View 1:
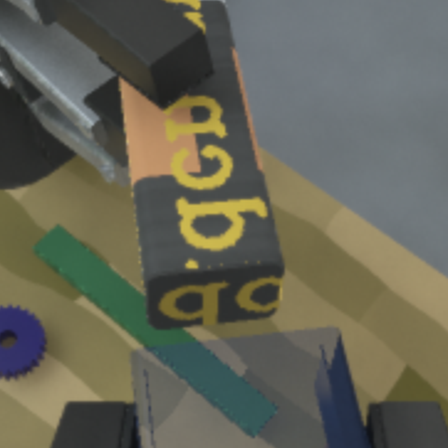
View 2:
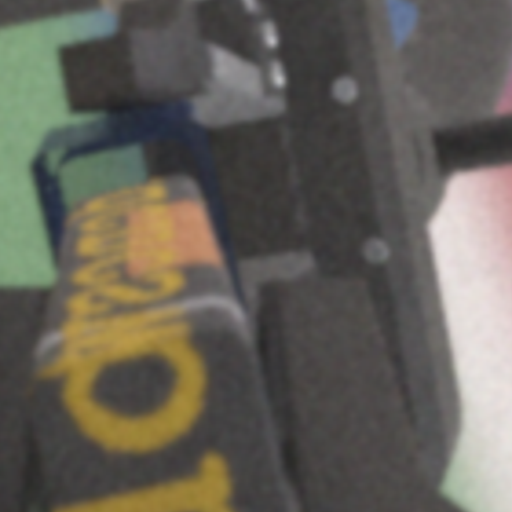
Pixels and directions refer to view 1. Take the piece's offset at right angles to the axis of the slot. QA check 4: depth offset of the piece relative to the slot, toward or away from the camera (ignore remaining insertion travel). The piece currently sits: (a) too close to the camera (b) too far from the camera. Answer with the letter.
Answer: a
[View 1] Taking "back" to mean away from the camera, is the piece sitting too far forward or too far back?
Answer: too far forward
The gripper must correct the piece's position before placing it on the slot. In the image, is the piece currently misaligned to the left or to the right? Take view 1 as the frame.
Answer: To the left
